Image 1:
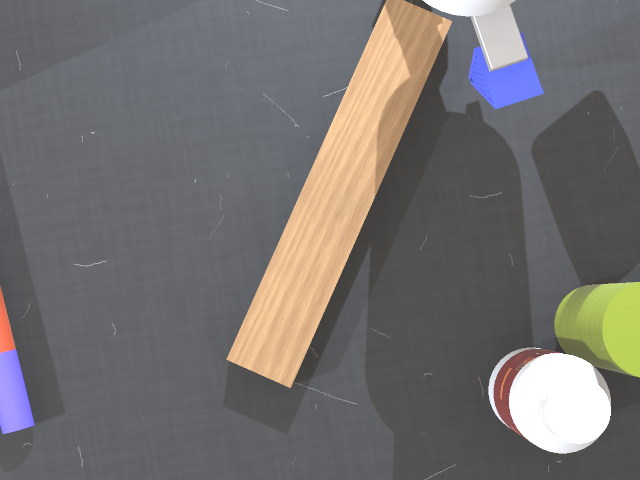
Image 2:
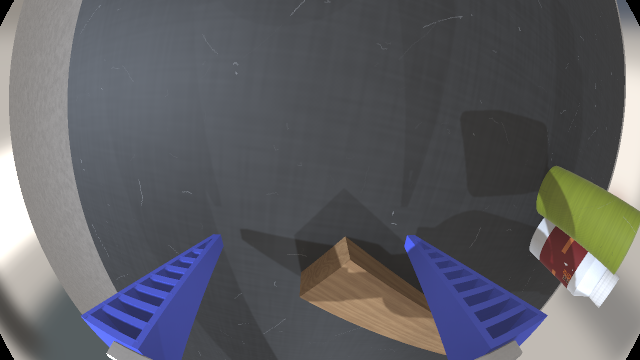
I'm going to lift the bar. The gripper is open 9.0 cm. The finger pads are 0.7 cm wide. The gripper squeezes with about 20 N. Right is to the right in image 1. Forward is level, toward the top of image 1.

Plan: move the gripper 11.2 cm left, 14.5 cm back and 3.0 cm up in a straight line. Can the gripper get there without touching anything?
Yes
